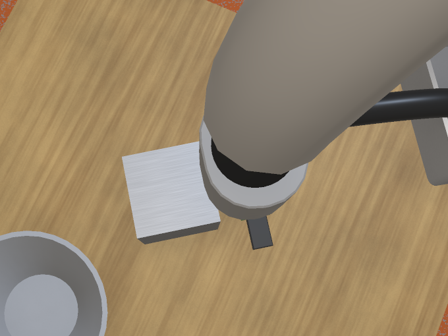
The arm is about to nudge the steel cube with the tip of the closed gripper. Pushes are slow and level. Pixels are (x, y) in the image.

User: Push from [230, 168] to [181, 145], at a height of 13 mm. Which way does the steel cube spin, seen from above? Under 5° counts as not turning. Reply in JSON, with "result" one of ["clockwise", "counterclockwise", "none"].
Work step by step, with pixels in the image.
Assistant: In the image, it goes mostly left.
The center of mass is at [172, 195].
The push's line passes above the center of mass.
Pushing left, above the center of mass, turns it counterclockwise.
Answer: {"result": "counterclockwise"}
